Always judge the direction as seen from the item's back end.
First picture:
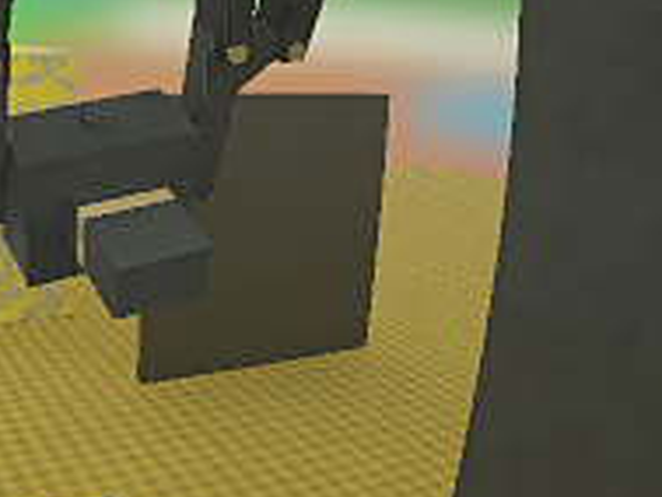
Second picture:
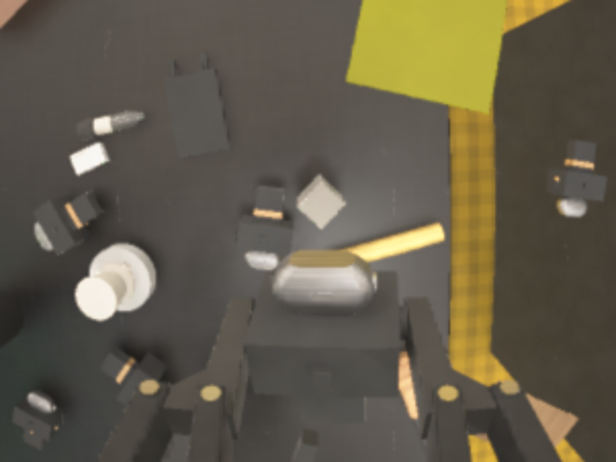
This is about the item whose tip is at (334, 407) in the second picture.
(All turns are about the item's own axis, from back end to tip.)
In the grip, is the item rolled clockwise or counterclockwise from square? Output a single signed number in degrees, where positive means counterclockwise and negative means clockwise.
-5.0
